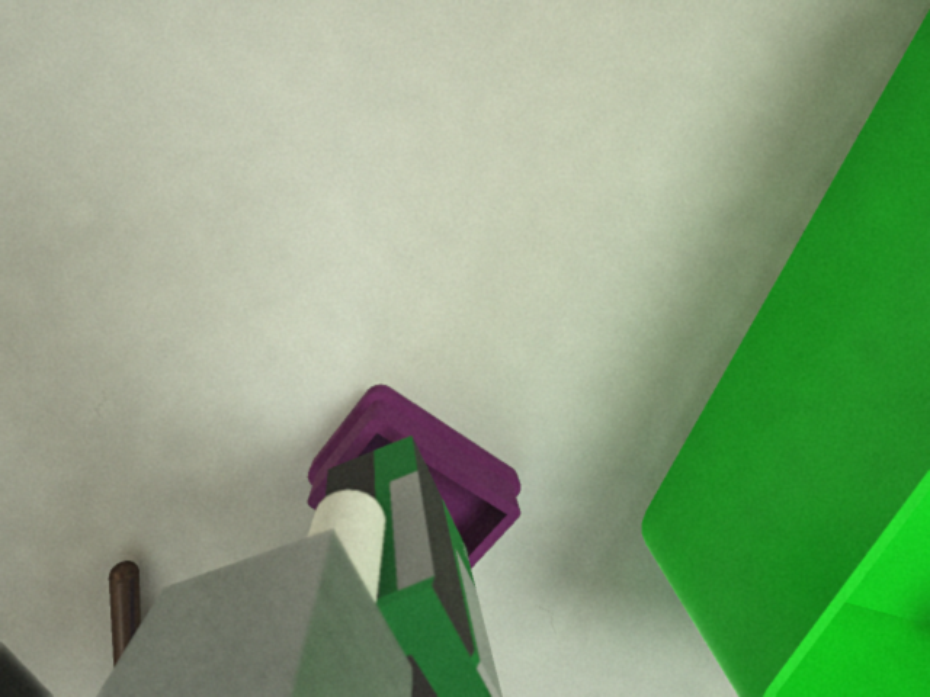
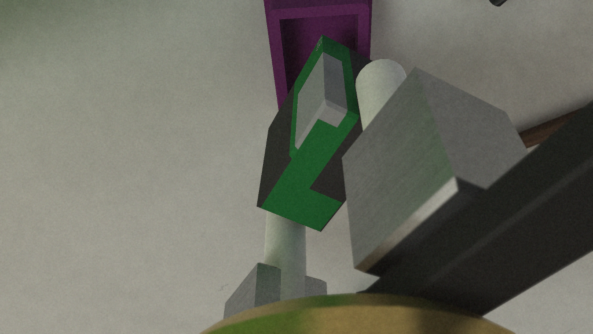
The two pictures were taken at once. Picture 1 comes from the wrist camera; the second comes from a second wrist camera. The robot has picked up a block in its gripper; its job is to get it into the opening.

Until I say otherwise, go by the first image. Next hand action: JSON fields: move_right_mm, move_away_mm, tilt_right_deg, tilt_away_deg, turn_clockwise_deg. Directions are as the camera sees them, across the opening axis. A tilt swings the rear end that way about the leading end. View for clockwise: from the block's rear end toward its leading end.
{"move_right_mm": 3.5, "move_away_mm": 3.0, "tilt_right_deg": -6, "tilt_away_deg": -4, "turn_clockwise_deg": -32}

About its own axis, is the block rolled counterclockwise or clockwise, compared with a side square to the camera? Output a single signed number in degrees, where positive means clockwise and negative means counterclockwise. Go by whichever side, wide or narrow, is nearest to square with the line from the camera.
-18
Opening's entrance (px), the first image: (416, 508)
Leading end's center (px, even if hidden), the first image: (401, 508)
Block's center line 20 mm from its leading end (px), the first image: (408, 580)
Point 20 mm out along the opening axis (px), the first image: (416, 571)
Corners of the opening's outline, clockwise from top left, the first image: (376, 432), (507, 514), (452, 574), (321, 501)
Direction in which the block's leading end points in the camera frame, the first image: [-0.18, -0.39, 0.90]
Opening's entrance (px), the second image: (321, 76)
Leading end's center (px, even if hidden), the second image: (320, 96)
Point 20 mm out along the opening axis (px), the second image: (323, 116)
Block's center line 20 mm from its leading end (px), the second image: (321, 132)
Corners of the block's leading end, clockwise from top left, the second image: (323, 37), (374, 64), (318, 147), (272, 126)
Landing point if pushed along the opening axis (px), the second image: (320, 88)
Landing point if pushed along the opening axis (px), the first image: (402, 497)
